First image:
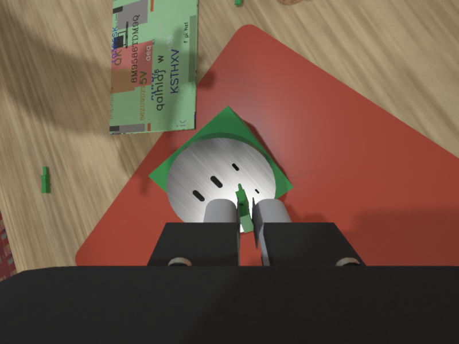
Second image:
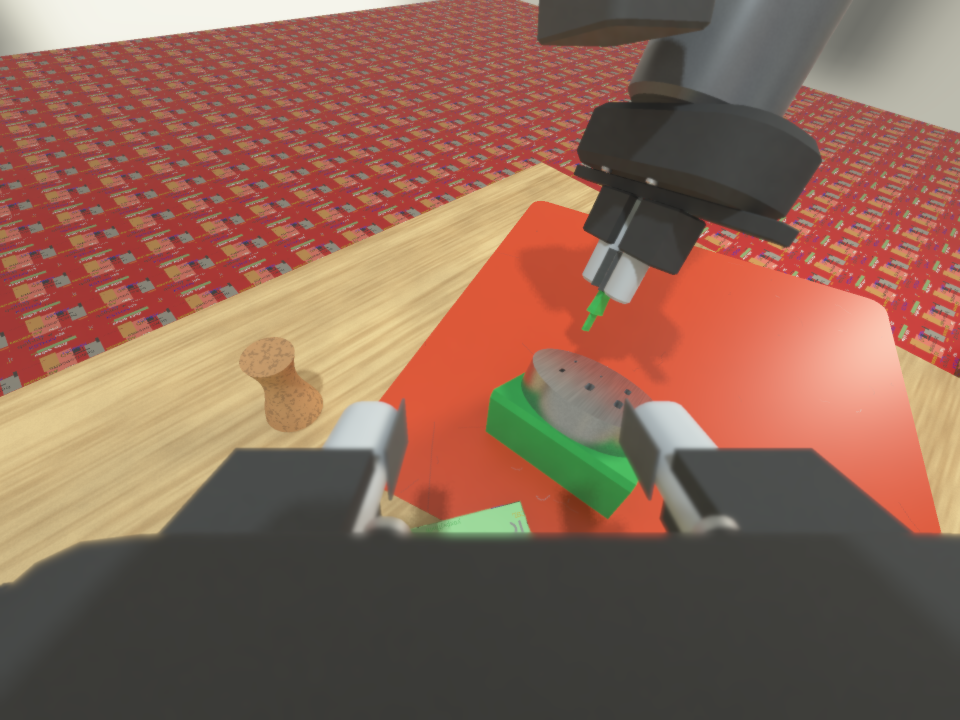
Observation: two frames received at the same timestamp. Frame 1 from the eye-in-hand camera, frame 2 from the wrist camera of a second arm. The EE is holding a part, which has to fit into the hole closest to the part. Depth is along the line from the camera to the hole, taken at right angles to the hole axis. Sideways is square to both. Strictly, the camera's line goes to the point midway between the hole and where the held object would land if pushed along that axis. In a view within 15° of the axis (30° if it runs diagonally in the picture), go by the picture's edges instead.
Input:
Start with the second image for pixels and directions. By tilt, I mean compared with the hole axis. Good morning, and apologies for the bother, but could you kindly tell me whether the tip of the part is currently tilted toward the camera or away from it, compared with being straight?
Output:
Toward
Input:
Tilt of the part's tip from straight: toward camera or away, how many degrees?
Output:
Toward, 3°
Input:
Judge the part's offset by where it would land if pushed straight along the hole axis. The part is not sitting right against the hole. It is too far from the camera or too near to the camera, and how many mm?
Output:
Too far from the camera, by 3.2 mm.
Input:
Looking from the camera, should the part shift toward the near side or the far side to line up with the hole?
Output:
Near side
